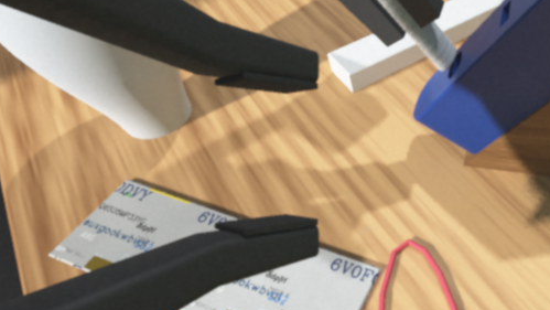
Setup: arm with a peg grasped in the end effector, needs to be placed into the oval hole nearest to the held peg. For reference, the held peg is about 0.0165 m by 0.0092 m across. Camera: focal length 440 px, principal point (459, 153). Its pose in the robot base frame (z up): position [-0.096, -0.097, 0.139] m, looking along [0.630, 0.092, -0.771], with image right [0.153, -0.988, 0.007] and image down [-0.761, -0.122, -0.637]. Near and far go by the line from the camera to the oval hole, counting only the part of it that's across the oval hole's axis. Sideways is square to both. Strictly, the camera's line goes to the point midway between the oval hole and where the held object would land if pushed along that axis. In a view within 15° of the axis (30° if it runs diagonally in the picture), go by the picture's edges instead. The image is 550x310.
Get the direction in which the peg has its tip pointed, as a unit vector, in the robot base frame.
[0.00, -0.60, -0.80]
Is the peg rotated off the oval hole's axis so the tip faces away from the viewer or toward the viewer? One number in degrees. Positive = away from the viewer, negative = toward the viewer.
11
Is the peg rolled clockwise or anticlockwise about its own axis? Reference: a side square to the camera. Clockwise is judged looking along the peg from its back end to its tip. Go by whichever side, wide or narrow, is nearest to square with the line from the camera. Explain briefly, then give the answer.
Across its tip, its midline runs from (441, 62) to (455, 55)
Square to the camera, that would run from (441, 65) to (455, 53)
So it's rolled about 33° clockwise
Answer: Clockwise
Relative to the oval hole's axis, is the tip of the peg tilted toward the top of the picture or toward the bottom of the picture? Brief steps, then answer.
Tip at (448, 59)
10 mm back along its center line: (434, 42)
If it were straight, that would be at (429, 46)
The difference has a component of 5.9 px toward the top of the picture
At about 2.39 px/mm, that's 5.9 / 2.39 = 2.5 mm
Its back end leans asin(2.5 / 10) = 14° that way, so its tip points toward the bottom of the picture
Answer: Down
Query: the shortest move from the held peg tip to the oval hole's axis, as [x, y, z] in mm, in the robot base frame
[-3.2, -1.1, 1.6]
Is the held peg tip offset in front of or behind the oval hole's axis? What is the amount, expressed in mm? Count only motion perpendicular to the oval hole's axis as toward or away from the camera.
3.7 mm behind
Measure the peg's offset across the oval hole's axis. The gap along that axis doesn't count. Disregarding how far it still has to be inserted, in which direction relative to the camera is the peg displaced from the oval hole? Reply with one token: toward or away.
away
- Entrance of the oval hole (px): (455, 64)
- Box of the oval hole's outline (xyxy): [448, 51, 462, 79]
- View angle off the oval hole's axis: 75°
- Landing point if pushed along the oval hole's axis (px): (453, 62)
